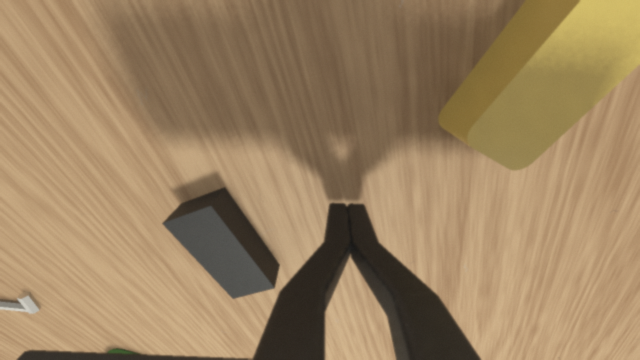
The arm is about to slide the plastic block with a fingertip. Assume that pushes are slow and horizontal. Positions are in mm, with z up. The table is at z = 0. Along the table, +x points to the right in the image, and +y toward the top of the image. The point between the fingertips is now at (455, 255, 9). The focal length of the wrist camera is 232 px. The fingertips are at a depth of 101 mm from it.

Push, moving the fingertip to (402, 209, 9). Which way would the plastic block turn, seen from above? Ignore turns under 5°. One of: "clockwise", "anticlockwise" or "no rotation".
clockwise

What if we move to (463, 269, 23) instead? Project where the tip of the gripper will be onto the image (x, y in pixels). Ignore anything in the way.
(376, 204)

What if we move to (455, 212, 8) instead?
(341, 276)
